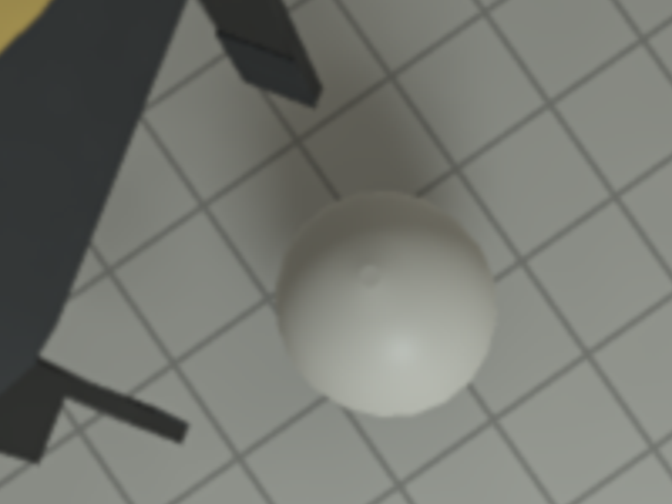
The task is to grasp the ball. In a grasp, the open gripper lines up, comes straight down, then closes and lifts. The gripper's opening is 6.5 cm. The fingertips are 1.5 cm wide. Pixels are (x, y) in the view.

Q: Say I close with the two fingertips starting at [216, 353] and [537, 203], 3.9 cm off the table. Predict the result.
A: It slips out of the fingers as they lift.
